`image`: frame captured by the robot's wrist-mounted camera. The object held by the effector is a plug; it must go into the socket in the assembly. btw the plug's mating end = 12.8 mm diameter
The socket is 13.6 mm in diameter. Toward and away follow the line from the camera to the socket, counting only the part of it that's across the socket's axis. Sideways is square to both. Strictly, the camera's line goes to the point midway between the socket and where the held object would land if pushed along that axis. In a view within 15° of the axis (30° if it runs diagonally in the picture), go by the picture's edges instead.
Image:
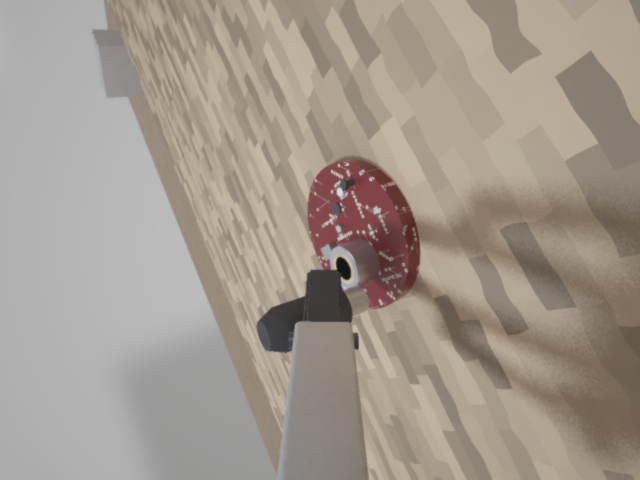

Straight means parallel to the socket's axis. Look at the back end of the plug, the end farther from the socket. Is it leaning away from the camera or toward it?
Toward it
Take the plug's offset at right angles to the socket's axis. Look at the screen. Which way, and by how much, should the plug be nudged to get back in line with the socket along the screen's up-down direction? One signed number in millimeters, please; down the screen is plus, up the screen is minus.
-17 mm
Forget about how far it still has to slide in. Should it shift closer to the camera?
No
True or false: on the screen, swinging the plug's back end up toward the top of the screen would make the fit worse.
True
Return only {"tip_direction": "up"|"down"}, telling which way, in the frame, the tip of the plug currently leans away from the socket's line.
{"tip_direction": "down"}
